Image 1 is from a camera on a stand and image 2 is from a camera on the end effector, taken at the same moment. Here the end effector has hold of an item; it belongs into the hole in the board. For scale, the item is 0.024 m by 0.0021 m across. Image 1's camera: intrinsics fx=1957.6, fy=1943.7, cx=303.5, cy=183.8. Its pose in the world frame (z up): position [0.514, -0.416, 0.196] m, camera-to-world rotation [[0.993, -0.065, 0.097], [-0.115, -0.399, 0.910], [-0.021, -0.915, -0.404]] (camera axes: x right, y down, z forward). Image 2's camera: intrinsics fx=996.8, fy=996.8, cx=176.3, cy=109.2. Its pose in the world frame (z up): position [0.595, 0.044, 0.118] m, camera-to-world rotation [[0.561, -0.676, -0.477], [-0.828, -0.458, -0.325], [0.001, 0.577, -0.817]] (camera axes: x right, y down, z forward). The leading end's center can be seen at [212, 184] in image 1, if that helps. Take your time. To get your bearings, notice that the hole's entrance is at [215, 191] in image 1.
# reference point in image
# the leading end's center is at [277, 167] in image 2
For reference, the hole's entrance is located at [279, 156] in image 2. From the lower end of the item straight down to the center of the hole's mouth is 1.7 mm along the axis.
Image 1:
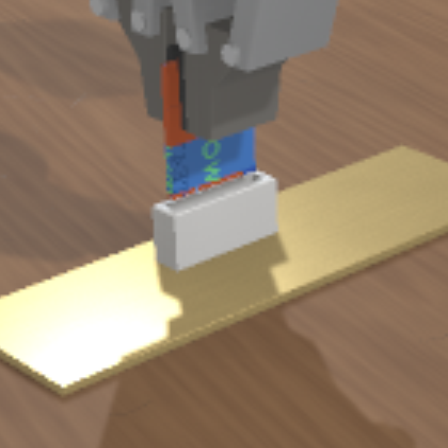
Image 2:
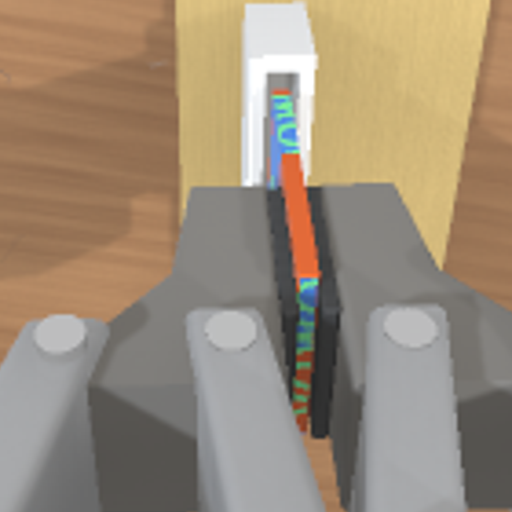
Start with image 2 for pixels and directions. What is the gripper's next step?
It's lined up and straight, so guide it straight in.
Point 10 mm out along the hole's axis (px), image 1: [213, 150]
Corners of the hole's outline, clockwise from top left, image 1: [163, 205], [252, 172], [264, 177], [175, 210]
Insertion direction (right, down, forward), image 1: [0.02, 0.91, 0.40]
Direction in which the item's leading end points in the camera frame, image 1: [0.02, 0.92, 0.40]
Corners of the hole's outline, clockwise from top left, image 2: [265, 72], [300, 71], [291, 231], [260, 231]
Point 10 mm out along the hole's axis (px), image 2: [286, 207]
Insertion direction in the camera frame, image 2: [0.00, -0.58, 0.82]
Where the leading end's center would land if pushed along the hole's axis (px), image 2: [276, 159]
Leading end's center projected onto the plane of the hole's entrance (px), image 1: [212, 191]
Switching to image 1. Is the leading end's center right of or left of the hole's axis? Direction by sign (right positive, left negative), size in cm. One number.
-0.06
